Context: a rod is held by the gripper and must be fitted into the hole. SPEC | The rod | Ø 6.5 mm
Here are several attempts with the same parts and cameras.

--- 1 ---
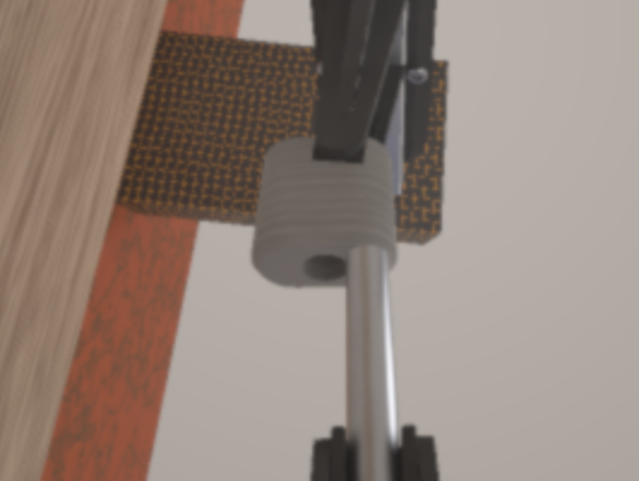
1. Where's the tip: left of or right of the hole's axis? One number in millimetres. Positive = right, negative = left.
6.5
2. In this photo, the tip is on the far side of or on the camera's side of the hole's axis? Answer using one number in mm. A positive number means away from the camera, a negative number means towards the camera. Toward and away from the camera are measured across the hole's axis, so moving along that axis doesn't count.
-7.3

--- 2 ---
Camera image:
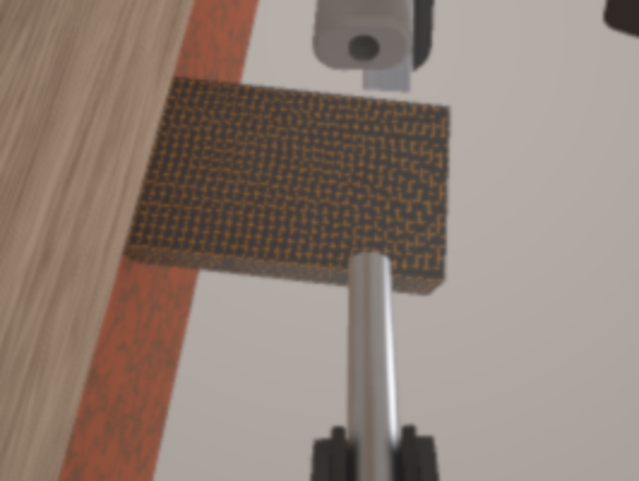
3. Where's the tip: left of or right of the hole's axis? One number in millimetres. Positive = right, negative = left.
0.0
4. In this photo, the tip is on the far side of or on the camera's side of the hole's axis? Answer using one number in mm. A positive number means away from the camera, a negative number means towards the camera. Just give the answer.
0.0

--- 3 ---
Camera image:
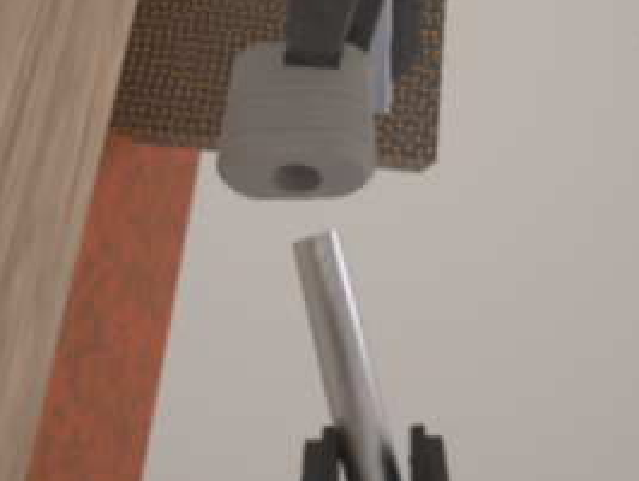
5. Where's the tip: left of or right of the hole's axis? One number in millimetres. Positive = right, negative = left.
3.1
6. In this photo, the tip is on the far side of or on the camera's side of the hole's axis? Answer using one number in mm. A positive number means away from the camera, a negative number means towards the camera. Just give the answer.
-2.0

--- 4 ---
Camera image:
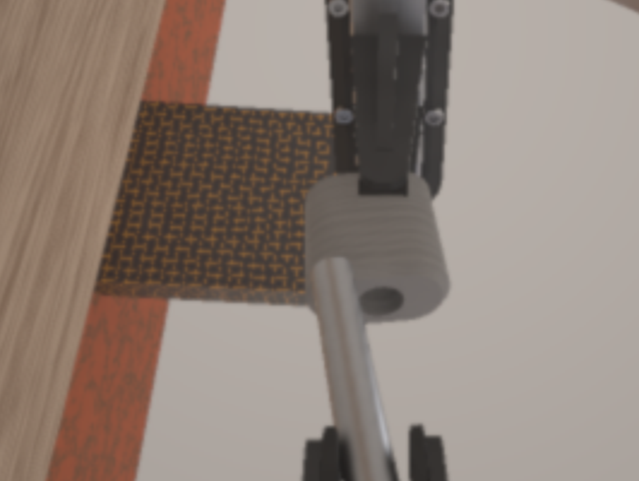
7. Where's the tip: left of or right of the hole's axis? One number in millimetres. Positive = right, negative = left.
-7.4
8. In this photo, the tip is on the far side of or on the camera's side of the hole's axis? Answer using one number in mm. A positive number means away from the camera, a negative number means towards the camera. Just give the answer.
-9.6

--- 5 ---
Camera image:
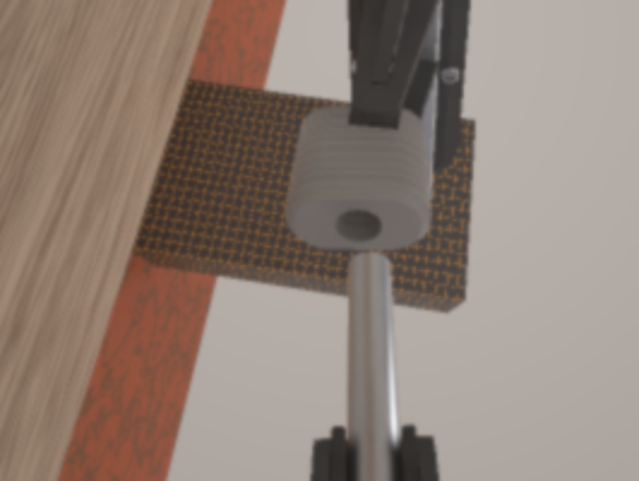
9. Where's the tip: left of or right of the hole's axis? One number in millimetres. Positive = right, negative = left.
1.9
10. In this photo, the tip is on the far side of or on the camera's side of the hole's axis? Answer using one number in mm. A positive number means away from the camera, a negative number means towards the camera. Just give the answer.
0.5

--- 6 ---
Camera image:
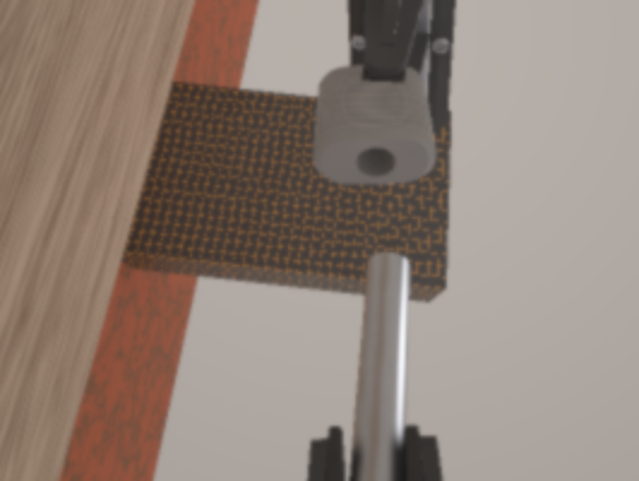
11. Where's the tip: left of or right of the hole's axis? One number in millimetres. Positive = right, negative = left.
1.2
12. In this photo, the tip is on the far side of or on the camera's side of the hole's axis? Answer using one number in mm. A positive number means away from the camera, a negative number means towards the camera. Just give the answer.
-3.7

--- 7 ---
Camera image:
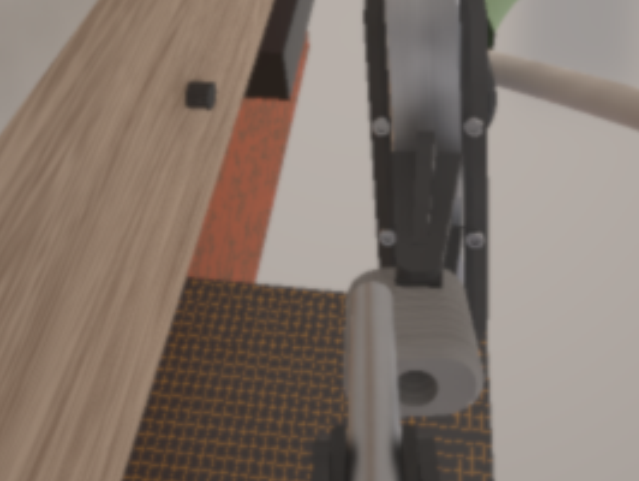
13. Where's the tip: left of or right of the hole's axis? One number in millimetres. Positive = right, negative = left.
-6.2
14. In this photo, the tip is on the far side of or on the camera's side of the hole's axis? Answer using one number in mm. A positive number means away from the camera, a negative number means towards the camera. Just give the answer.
-19.0
